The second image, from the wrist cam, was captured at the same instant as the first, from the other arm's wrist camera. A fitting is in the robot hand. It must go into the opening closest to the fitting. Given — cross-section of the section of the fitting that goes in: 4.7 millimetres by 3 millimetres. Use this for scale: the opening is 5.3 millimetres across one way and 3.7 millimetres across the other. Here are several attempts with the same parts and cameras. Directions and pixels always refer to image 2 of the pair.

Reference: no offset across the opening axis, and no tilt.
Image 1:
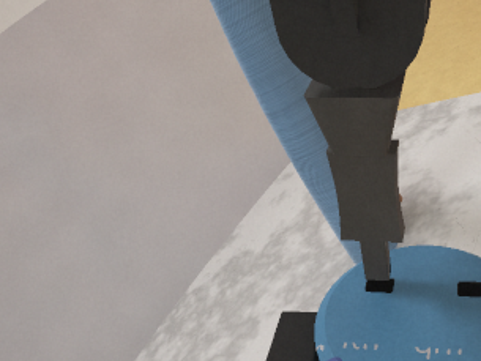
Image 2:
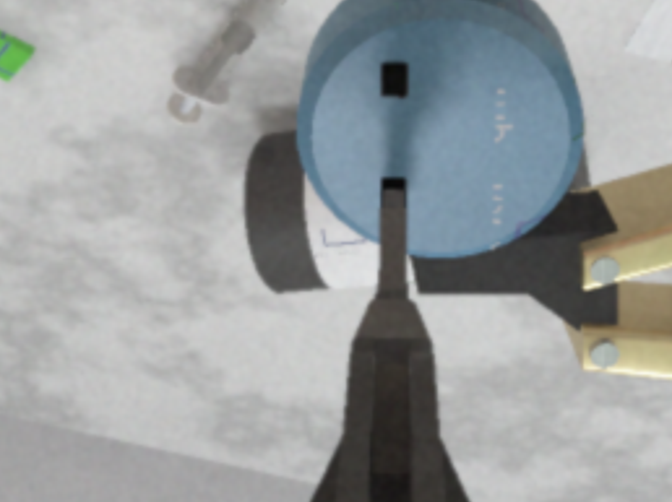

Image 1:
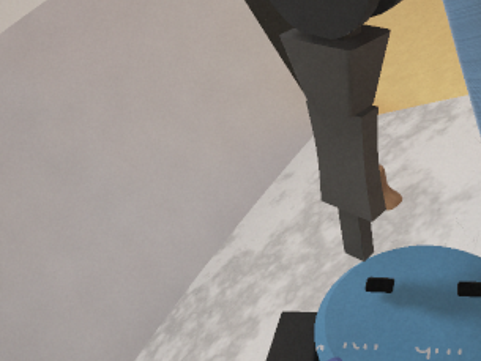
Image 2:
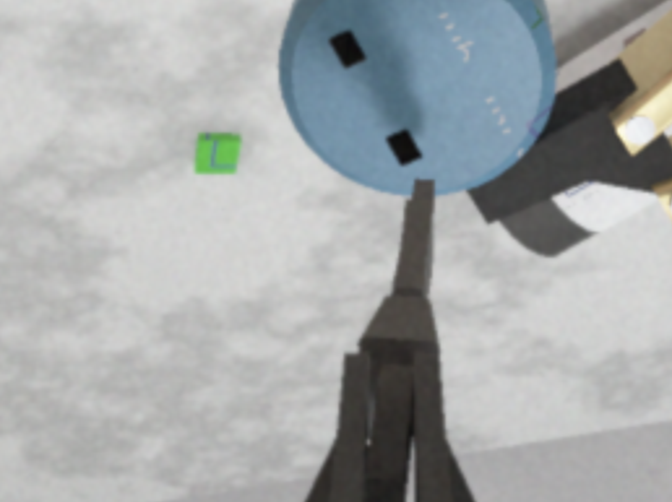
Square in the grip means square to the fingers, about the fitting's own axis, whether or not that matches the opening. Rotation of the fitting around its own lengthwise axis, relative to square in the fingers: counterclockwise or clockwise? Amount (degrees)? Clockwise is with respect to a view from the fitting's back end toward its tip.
counterclockwise, 0.1°
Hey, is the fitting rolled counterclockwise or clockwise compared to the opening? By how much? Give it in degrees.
clockwise, 28.0°
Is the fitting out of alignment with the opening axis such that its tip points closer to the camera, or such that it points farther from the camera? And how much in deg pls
closer, 1.6°
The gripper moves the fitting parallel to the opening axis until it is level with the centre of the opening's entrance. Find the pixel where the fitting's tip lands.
(426, 153)
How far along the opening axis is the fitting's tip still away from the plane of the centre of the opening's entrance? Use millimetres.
11.2 mm

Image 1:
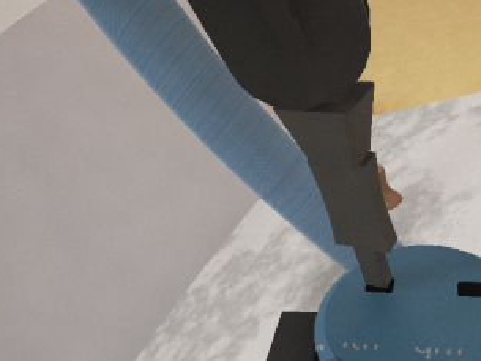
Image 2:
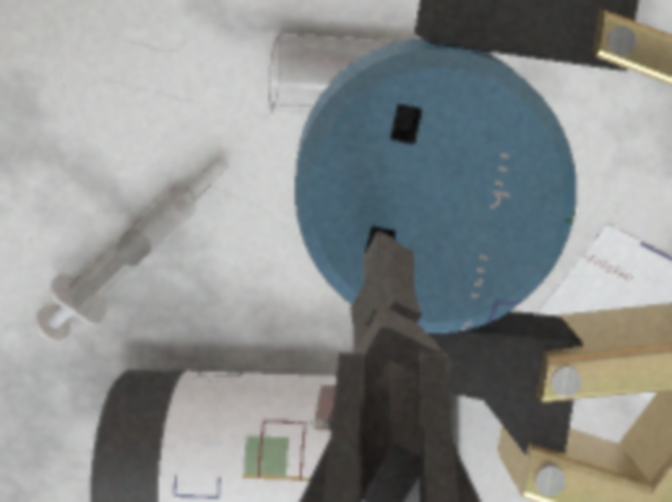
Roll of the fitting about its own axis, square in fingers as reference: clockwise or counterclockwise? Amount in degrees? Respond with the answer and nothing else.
clockwise, 28.1°
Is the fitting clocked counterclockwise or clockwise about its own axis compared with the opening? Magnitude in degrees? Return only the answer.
clockwise, 16.1°
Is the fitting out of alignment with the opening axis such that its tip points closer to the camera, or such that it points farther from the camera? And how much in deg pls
closer, 6.8°
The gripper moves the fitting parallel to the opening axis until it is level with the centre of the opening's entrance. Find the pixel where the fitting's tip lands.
(379, 246)
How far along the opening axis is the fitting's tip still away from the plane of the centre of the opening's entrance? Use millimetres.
1.0 mm
